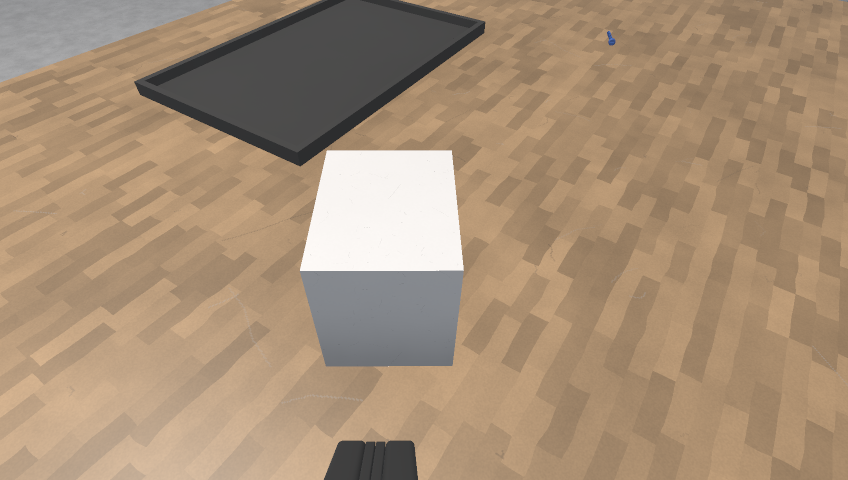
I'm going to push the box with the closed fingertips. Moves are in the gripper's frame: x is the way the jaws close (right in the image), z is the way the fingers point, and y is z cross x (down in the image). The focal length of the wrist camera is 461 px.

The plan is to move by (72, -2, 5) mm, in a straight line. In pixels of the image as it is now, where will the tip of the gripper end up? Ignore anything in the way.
(648, 445)

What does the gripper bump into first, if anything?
Nothing

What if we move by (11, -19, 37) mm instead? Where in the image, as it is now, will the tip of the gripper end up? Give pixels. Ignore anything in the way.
(419, 340)

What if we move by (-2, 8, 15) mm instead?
(374, 460)
